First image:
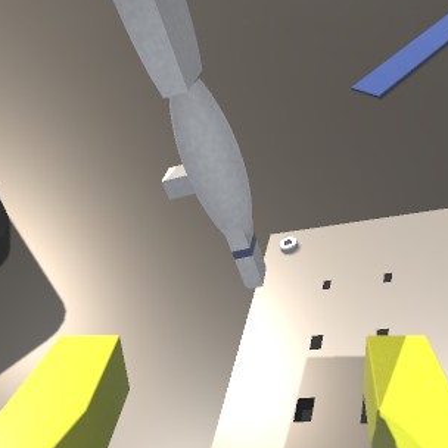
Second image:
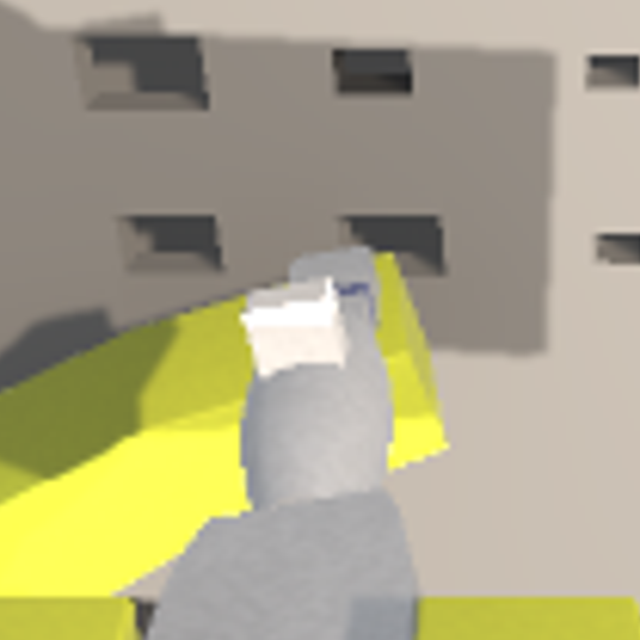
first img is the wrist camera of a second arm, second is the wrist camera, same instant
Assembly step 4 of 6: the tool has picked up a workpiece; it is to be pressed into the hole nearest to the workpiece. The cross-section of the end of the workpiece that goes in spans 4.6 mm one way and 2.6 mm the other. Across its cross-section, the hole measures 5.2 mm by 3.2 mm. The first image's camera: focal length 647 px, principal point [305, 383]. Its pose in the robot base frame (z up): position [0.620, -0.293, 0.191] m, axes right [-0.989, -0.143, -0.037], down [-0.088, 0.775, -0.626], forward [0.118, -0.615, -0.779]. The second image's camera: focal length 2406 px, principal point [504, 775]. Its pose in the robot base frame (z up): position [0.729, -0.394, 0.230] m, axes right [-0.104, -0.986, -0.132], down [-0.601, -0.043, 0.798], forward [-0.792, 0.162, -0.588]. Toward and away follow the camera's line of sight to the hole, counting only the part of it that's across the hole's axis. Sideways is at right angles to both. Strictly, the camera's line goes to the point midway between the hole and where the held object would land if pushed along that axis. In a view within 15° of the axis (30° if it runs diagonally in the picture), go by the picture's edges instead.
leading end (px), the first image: [257, 281]
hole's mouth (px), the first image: [304, 409]
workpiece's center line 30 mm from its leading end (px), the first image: [176, 64]
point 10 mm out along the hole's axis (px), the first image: [286, 372]
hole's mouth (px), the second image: [372, 72]
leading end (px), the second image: [337, 267]
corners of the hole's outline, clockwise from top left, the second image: [331, 48], [409, 48], [413, 95], [336, 95]
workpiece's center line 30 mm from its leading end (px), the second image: [301, 553]
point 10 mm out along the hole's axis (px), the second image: [341, 136]
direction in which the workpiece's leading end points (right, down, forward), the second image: [0.00, -0.61, 0.79]
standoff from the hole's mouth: 26.8 mm
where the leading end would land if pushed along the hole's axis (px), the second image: [421, 76]
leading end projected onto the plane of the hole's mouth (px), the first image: [308, 394]
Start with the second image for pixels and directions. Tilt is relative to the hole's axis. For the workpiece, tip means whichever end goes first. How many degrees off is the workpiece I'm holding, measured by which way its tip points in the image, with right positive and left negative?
-7°
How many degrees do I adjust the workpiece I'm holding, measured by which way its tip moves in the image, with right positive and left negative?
7°
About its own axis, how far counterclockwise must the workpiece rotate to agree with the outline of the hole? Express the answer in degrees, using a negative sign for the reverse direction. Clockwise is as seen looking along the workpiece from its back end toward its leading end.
-7
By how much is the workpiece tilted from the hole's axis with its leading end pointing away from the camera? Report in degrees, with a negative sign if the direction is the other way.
5
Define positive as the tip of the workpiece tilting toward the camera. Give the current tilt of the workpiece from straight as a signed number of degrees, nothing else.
-5
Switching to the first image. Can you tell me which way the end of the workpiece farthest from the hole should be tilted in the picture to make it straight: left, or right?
Left
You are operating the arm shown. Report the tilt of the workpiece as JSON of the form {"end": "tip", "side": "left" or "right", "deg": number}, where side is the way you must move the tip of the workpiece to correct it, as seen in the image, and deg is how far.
{"end": "tip", "side": "right", "deg": 3}
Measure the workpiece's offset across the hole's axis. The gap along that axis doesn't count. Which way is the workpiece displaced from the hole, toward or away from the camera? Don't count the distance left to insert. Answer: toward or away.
away
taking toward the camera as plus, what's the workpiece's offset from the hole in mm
-2.8 mm
